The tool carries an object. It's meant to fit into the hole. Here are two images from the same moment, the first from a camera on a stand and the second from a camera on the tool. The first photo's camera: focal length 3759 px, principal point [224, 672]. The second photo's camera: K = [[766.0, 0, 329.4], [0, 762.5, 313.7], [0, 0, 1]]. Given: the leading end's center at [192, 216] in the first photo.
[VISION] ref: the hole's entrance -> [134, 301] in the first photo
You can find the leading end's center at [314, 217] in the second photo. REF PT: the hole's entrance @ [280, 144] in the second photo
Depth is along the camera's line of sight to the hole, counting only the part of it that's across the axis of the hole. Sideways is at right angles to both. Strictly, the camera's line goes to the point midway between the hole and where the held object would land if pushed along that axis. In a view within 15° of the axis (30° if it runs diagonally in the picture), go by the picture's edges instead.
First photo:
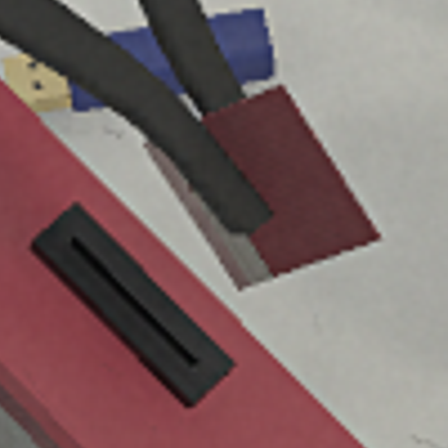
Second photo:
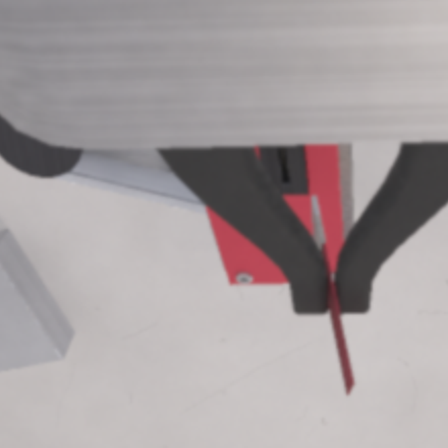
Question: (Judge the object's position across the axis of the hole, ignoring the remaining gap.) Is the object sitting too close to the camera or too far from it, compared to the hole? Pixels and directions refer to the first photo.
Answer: Too far
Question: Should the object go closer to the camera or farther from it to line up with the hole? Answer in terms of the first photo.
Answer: Closer
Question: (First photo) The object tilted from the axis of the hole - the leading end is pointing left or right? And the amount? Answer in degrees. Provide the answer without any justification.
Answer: left, 21.9°
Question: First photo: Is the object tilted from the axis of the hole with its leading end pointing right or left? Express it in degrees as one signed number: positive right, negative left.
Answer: -21.9
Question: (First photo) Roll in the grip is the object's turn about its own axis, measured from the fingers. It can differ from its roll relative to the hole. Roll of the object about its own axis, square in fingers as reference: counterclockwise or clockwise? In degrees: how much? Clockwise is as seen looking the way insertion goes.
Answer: clockwise, 1.4°
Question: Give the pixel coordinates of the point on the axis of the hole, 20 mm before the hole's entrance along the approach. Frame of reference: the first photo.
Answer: [159, 259]
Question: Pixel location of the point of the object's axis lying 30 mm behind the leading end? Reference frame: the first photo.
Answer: [299, 174]
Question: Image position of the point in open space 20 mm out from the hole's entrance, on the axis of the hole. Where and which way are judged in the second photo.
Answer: [276, 211]
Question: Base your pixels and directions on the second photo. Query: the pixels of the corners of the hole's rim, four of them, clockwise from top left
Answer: [269, 97], [276, 97], [289, 184], [283, 184]
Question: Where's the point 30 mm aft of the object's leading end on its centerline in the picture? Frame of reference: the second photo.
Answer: [342, 350]
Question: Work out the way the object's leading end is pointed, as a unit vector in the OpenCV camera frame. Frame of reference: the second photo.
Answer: [-0.20, -0.96, 0.17]
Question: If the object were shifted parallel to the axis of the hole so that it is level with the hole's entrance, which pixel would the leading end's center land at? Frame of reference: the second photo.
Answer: [315, 139]
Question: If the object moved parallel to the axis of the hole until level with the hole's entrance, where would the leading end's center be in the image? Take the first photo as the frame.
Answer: [163, 265]
